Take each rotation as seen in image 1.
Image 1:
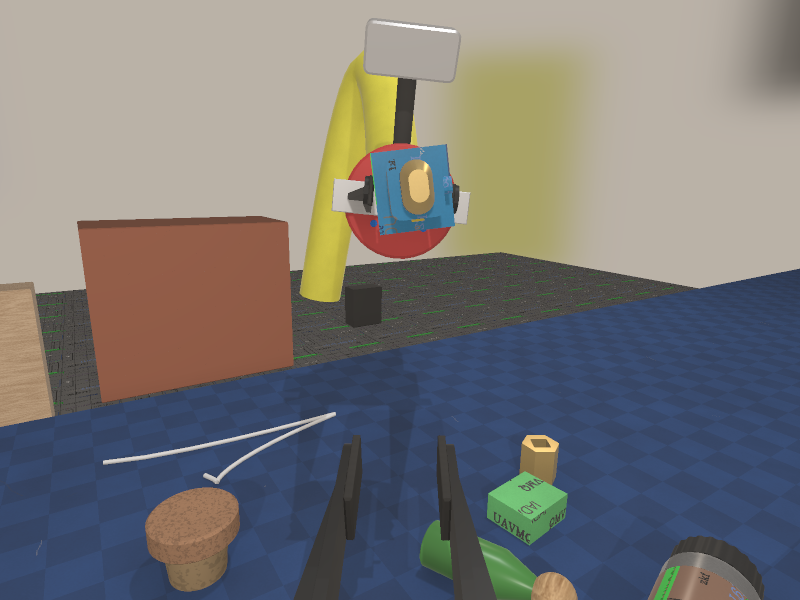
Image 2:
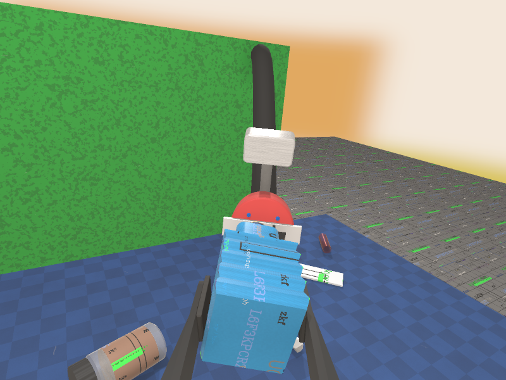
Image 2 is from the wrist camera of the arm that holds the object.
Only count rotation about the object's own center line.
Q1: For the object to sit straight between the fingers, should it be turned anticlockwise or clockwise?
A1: clockwise
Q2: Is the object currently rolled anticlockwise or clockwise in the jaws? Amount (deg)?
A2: anticlockwise, 12°
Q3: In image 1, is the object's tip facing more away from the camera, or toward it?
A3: toward
